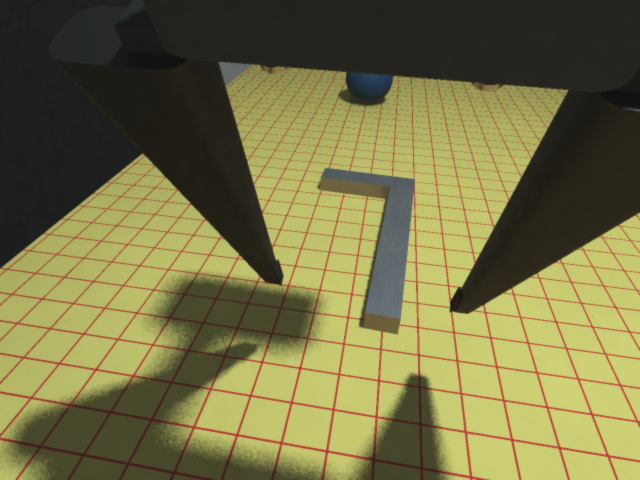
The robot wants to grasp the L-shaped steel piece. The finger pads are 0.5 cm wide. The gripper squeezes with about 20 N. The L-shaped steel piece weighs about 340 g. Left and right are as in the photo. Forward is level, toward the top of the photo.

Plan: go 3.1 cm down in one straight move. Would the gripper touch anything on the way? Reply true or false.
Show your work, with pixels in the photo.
Path of the gripper's tip: [363, 293] to [357, 344]
Height above the table: 4.7 cm to 1.5 cm
Nothing is in the way.
Answer: false
